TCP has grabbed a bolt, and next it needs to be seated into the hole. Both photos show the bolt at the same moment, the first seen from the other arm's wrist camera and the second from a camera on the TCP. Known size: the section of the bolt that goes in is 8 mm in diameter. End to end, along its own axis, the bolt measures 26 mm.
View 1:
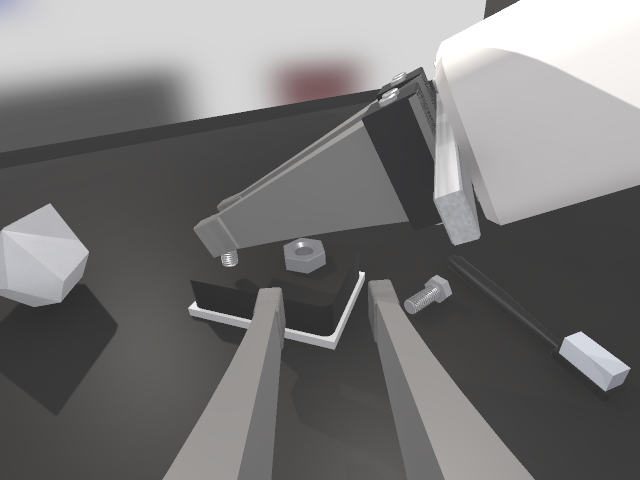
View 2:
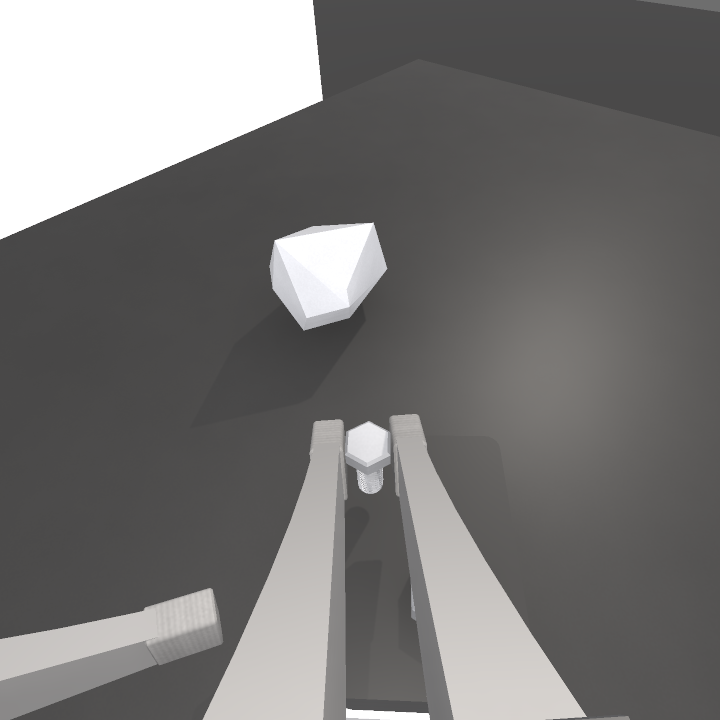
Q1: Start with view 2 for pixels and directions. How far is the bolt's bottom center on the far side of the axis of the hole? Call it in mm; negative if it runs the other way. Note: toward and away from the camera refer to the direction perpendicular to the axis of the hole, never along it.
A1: 29.0
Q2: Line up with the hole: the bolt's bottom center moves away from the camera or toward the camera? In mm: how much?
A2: 29.0 mm toward
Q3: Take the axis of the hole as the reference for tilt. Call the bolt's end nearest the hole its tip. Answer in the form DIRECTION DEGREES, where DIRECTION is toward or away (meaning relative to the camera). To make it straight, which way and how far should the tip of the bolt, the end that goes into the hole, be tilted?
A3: toward 3
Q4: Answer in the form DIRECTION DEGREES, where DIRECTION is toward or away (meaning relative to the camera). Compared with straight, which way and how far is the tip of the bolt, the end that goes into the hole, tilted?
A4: away 3
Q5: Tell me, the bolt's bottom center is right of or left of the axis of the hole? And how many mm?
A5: 24.2 mm left
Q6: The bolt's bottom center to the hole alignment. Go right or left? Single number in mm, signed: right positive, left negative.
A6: 24.2
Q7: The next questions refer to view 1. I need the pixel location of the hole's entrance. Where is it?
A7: [303, 248]
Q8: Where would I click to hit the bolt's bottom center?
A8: [230, 262]
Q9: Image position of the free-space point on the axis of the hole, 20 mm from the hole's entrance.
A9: [300, 214]
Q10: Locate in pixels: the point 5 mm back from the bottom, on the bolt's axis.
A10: [229, 254]
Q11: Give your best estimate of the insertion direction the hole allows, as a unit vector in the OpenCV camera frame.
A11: [0.06, 0.85, 0.52]
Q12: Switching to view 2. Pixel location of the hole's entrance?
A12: [450, 587]
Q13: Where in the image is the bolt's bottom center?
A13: [370, 482]
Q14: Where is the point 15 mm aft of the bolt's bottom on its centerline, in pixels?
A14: [369, 460]
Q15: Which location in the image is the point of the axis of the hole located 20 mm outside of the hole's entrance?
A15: [456, 559]
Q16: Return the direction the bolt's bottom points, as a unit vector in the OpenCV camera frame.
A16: [0.05, 0.63, 0.78]
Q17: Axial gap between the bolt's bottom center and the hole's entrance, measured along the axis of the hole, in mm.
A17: 0.4 mm
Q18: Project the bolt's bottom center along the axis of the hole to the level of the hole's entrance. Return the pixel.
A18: [370, 483]
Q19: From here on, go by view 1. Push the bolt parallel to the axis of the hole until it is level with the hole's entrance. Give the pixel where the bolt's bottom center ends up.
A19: [230, 263]
